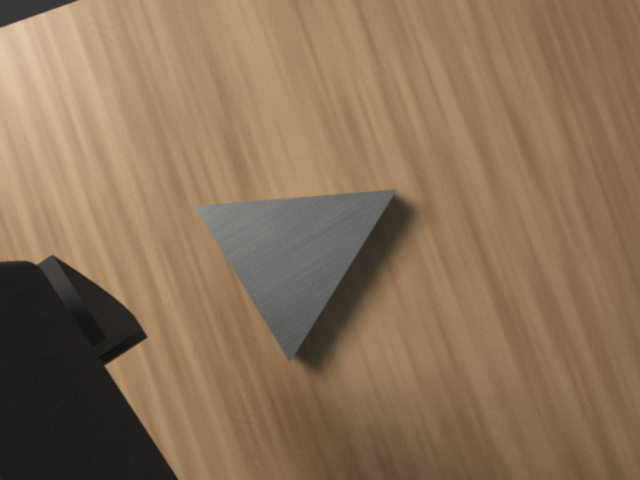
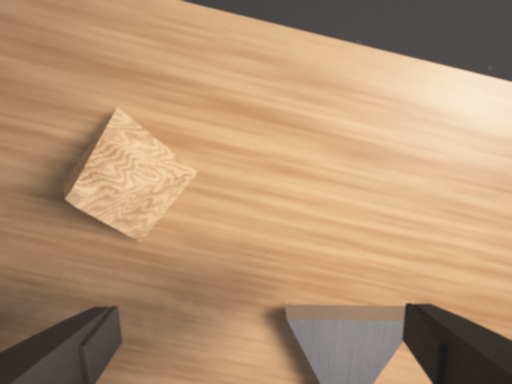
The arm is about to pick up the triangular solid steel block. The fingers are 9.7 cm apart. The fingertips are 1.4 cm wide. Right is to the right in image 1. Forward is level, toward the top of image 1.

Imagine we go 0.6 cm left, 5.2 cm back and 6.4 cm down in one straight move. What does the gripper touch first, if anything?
The pyramid
